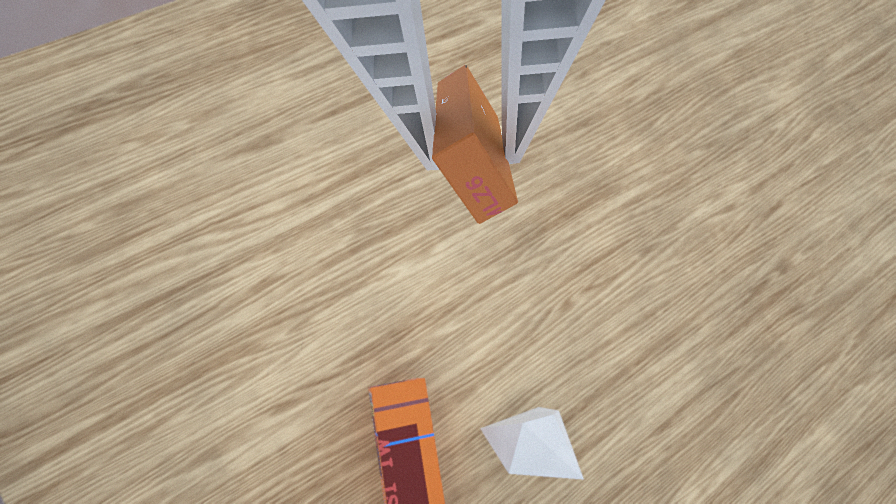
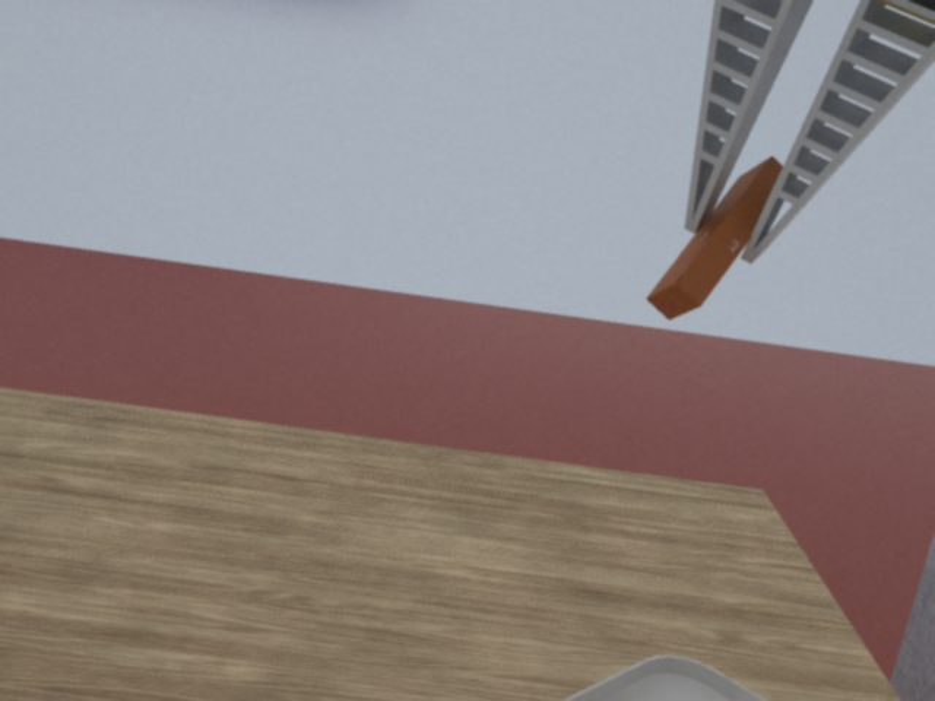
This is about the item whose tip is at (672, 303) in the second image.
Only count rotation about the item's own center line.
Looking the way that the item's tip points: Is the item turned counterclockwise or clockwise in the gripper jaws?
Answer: Counterclockwise
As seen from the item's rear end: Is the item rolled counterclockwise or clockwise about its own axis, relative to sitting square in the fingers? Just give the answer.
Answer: Counterclockwise
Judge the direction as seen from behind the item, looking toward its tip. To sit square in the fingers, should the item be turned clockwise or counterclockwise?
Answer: Clockwise
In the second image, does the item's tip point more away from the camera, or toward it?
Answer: Toward
